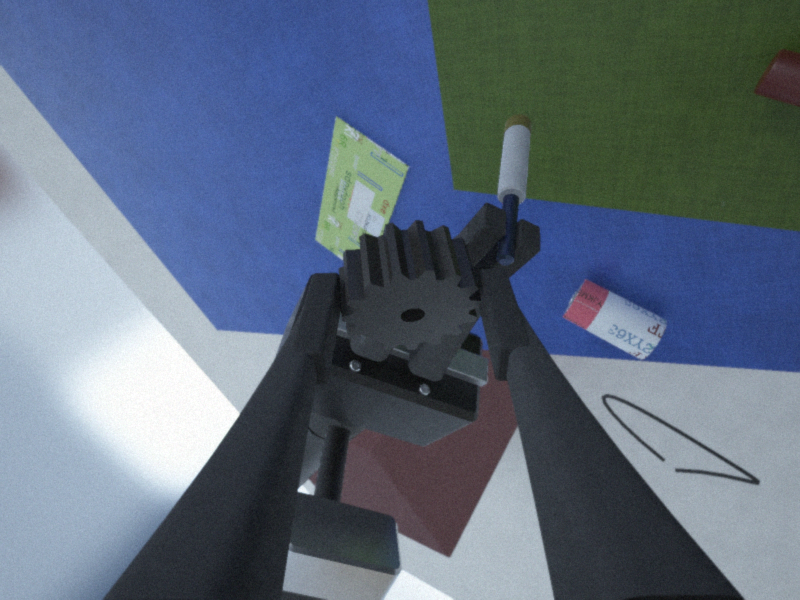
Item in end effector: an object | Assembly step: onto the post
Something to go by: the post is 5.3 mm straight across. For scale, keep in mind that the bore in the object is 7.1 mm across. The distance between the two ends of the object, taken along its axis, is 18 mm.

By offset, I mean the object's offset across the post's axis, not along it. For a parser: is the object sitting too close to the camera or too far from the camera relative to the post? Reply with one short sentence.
It is too far from the camera.
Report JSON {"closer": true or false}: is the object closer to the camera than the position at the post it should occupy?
{"closer": false}
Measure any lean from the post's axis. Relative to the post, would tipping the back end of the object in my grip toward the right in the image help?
No
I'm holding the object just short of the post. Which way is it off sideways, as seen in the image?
Left.
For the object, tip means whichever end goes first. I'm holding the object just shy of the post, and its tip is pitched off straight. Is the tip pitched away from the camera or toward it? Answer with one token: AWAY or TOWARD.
AWAY
